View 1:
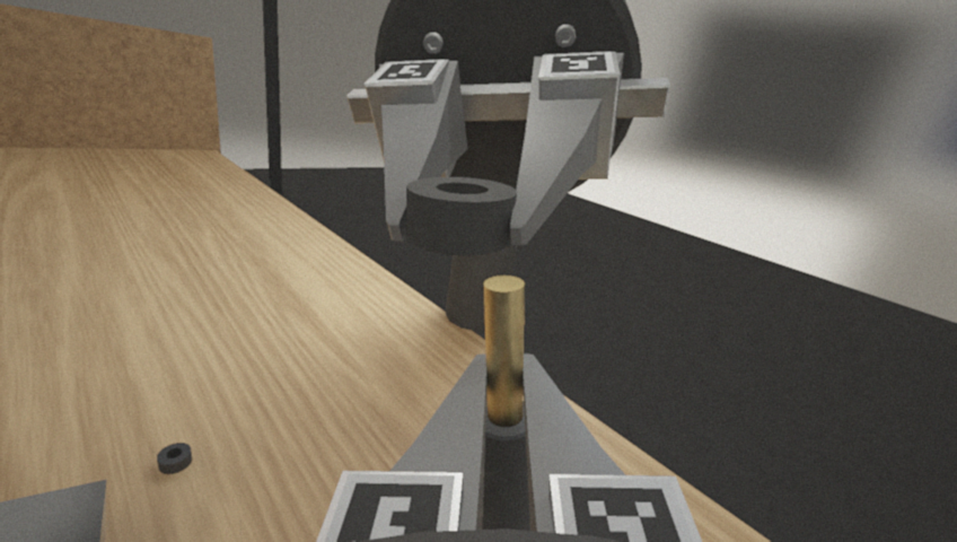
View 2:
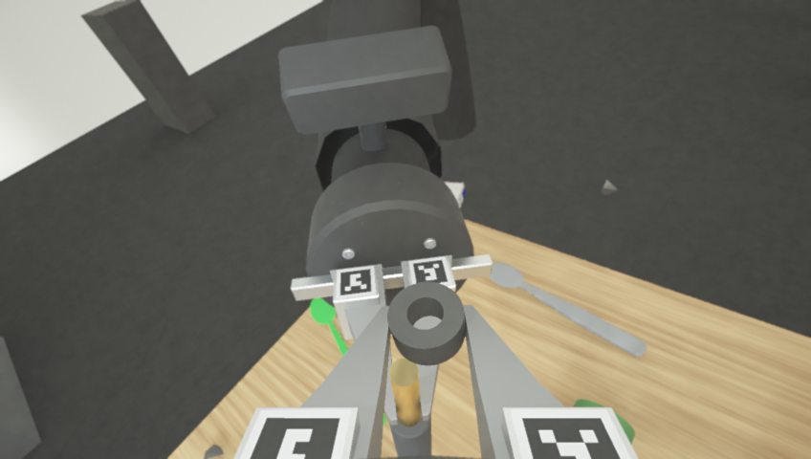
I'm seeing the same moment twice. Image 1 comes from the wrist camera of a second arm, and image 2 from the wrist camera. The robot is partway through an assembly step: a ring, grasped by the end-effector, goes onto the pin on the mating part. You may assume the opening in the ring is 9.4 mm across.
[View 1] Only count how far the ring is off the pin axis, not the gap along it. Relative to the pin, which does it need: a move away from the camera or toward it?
away
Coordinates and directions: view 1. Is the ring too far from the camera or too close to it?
Too close to the camera, by 4.6 mm.
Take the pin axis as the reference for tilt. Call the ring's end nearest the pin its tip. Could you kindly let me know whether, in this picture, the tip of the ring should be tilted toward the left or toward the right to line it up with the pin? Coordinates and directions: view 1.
The tip should be tilted toward the right.
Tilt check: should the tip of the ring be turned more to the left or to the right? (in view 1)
right
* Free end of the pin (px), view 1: [504, 283]
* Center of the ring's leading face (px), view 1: [459, 237]
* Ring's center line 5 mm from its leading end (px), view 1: [461, 211]
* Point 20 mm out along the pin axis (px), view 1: [503, 185]
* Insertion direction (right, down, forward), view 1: [0.03, 0.93, 0.37]
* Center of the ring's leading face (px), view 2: [429, 331]
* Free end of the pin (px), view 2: [403, 372]
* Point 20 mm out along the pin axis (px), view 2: [399, 336]
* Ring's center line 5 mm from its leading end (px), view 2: [427, 321]
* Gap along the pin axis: 11.5 mm
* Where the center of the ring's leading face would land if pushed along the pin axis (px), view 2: [429, 351]
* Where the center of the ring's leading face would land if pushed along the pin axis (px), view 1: [462, 293]
